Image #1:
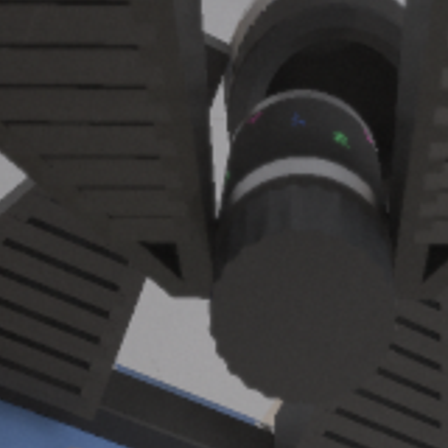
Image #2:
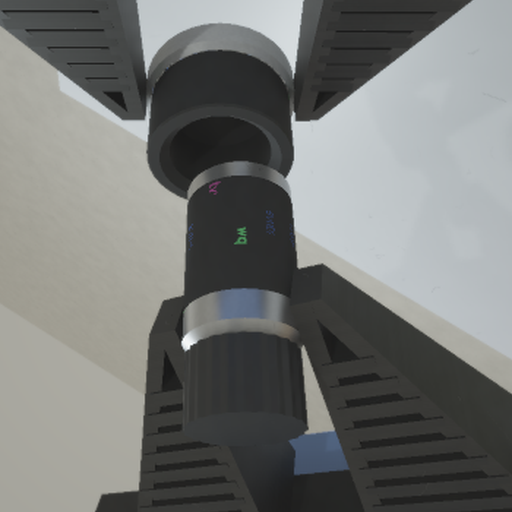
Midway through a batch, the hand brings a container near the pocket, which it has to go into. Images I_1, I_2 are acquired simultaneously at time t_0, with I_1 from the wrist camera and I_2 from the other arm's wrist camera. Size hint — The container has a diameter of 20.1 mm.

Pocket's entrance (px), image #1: [337, 127]
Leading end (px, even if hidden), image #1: [302, 164]
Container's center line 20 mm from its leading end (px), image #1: [302, 220]
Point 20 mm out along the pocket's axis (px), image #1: [341, 175]
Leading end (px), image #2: [239, 188]
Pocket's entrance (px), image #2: [220, 161]
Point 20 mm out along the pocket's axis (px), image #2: [220, 239]
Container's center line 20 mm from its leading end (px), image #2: [241, 276]
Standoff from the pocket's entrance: 10.6 mm
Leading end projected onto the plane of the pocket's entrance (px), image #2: [238, 149]
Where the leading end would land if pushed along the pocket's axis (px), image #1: [302, 140]
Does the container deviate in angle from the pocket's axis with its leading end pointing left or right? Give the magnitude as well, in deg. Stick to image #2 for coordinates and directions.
0°
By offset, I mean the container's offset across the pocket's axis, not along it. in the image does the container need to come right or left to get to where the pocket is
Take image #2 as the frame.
left
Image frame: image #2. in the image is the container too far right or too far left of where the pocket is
too far right
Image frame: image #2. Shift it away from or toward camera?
Away
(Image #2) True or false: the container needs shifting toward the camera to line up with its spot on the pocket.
False
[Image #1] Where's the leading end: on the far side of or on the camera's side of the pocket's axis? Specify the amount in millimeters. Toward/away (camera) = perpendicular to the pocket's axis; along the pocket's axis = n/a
1.6 mm to the far side
